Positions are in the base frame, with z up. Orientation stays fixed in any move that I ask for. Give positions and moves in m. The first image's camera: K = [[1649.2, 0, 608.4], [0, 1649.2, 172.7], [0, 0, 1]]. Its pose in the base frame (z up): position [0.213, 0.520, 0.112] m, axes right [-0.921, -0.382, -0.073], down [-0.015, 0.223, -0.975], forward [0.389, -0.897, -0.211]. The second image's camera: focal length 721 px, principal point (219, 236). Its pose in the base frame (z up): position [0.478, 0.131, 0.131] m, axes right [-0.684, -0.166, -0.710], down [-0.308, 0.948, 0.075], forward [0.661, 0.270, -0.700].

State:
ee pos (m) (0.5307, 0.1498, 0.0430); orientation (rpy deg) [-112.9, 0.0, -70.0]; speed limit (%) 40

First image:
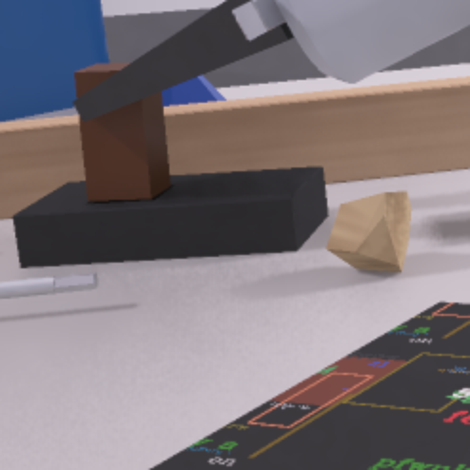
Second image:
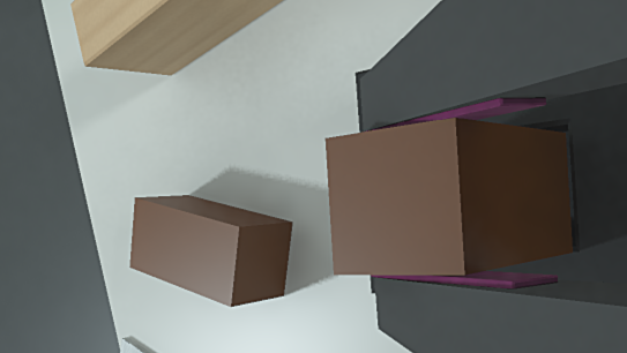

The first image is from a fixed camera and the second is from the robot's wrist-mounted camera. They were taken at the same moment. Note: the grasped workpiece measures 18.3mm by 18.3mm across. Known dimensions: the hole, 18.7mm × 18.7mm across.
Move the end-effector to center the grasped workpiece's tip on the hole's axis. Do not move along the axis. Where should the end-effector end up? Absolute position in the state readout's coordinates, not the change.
(0.5312, 0.1488, 0.0430)
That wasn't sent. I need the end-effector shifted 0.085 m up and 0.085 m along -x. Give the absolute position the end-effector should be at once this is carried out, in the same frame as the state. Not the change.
(0.4457, 0.1498, 0.1280)
